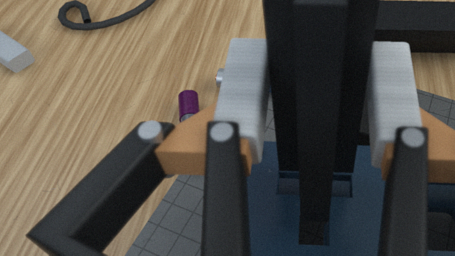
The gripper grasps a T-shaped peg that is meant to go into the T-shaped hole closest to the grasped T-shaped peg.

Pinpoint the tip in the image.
(315, 185)
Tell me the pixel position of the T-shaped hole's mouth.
(314, 206)
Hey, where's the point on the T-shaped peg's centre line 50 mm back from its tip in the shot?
(318, 92)
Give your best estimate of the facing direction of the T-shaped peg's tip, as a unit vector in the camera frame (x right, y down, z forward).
[-0.01, 0.67, 0.74]
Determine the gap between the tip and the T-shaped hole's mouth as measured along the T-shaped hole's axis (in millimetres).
8 mm
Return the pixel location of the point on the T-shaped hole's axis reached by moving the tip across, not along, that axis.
(315, 195)
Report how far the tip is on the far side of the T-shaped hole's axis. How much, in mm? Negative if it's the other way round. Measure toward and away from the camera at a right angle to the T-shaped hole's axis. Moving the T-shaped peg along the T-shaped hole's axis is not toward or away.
+3
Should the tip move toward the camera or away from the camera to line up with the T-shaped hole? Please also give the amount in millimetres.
toward, 3 mm
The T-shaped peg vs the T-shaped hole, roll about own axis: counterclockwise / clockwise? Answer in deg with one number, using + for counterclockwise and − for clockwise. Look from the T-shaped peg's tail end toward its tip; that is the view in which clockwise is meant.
0
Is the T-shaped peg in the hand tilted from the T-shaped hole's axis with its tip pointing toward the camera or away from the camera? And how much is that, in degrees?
away, 1 degree
